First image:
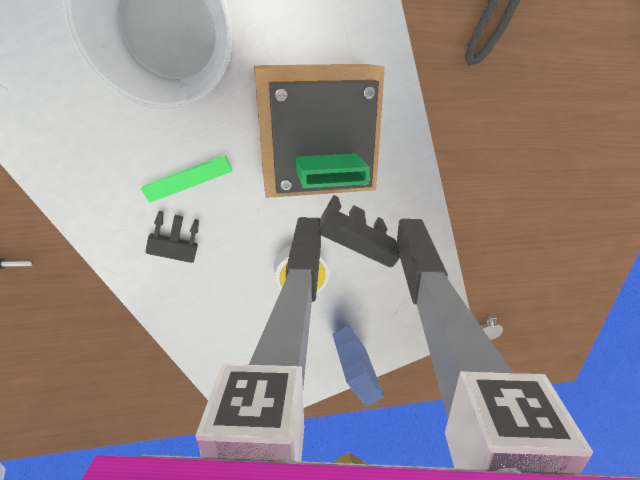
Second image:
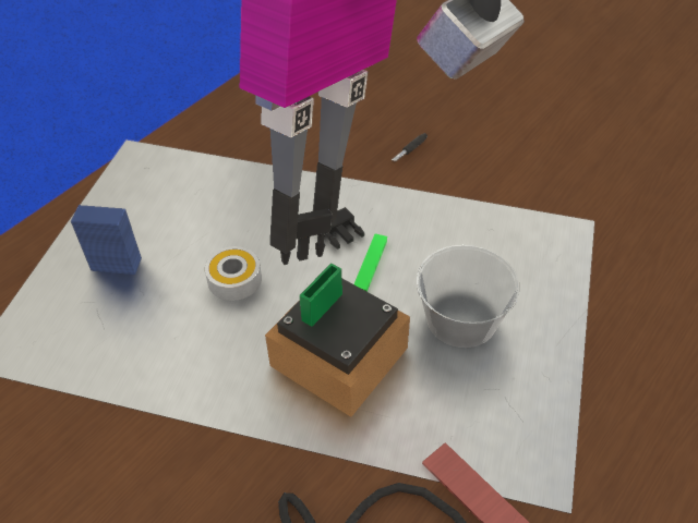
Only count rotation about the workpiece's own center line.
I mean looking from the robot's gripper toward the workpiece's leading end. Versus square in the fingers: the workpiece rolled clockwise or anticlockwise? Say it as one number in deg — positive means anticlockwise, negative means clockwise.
-27

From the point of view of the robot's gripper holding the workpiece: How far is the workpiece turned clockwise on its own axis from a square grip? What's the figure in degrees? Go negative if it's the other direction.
27
